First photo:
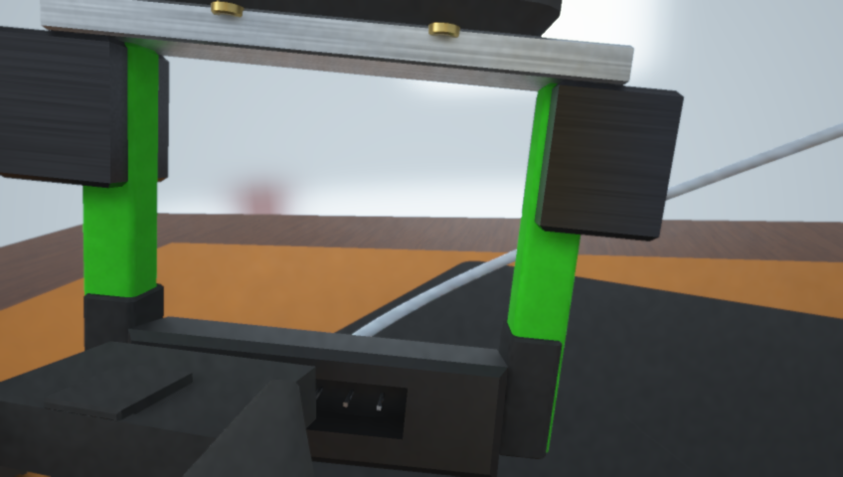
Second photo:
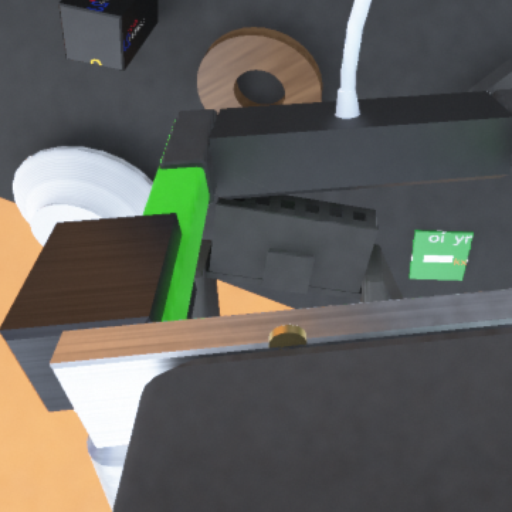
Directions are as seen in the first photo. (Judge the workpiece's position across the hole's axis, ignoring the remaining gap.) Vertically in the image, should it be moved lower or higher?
Lower
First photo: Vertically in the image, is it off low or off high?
High
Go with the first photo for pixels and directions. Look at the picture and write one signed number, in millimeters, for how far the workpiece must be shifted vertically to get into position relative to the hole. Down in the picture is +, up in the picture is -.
+5.8 mm
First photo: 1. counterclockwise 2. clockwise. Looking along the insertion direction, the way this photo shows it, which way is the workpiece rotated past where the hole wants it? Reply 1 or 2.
1
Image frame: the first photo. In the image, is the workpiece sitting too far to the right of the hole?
No
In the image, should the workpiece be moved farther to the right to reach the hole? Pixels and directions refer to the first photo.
Yes
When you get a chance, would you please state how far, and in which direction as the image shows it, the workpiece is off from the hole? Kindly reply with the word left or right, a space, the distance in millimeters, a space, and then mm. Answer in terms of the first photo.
left 12.5 mm
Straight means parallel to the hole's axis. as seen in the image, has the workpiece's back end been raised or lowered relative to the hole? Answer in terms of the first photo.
it's been lowered.
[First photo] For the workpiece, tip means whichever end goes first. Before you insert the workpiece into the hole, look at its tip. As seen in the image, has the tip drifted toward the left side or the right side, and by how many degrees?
The right side, 15 degrees
